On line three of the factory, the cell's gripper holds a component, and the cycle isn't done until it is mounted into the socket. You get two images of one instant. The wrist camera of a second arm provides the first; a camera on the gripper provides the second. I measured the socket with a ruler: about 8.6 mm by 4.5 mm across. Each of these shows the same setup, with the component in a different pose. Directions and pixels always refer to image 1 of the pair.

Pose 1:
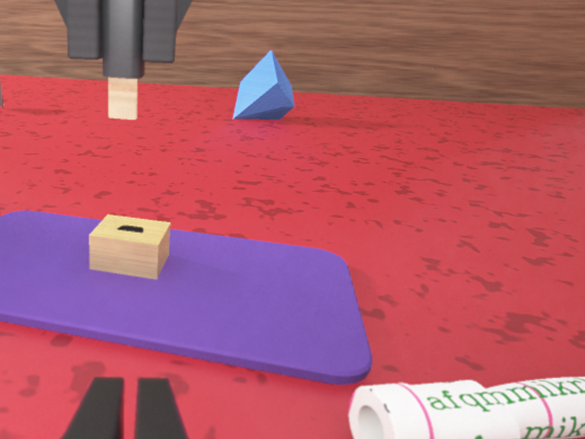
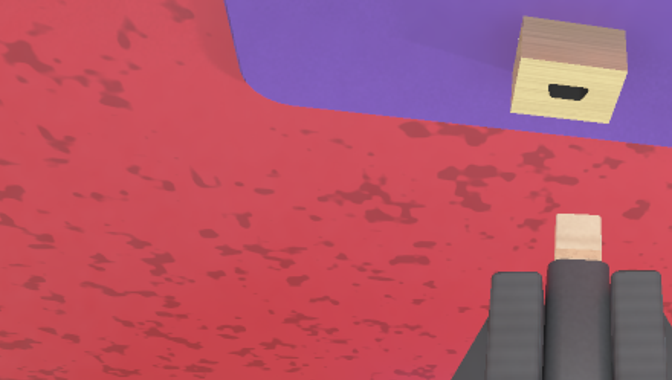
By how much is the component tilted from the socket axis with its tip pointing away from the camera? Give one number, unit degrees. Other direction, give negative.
+4

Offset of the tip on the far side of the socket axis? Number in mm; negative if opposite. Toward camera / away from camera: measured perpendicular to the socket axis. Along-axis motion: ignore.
-8.7
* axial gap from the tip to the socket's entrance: 35.9 mm

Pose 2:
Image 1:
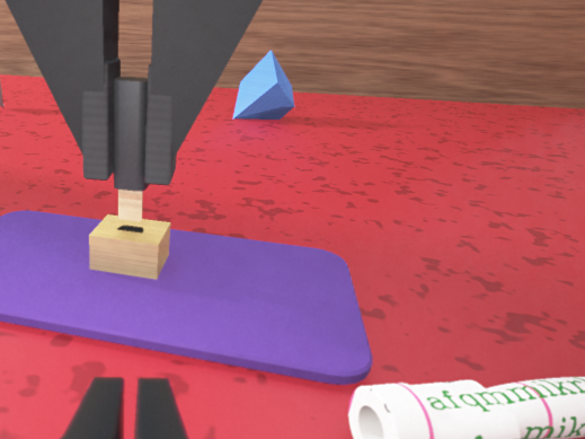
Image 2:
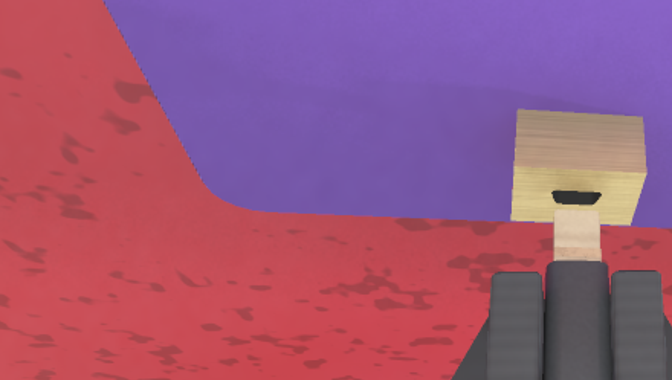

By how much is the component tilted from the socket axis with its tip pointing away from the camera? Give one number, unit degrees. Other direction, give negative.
0

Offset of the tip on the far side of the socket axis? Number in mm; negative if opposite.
-0.3
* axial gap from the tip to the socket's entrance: 3.6 mm
